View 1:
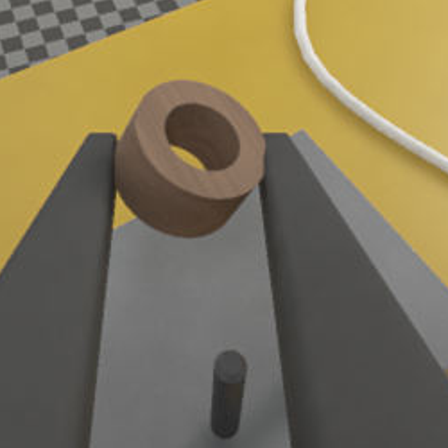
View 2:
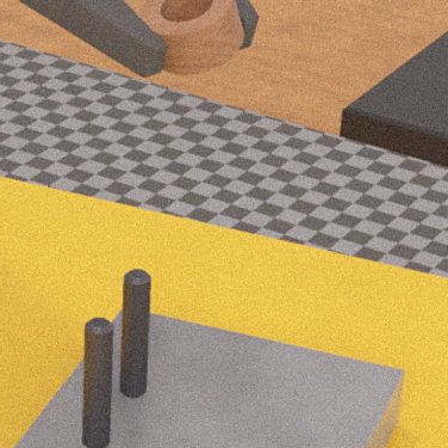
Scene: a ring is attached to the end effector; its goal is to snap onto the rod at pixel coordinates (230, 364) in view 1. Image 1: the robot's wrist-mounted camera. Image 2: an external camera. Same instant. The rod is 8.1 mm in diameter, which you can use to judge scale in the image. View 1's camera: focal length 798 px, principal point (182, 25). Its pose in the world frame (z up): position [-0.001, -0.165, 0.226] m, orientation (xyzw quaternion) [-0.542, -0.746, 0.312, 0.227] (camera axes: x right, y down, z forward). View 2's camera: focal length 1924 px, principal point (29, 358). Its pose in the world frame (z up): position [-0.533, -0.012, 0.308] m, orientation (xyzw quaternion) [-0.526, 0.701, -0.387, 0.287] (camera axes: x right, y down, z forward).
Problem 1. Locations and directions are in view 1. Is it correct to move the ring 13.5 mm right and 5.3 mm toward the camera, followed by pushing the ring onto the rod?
Not yet. Tilt the ring's tail end 22° left, pivoting on its lower end. Then make that move, and push it straight on.
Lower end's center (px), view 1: (174, 177)
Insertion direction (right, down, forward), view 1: [0.00, 0.71, 0.70]
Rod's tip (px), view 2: (137, 273)
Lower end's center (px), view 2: (198, 45)
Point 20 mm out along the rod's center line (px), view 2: (139, 211)
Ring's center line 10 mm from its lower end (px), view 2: (189, 15)
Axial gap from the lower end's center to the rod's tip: 69.4 mm
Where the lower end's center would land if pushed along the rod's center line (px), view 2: (186, 269)
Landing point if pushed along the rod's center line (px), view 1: (176, 339)
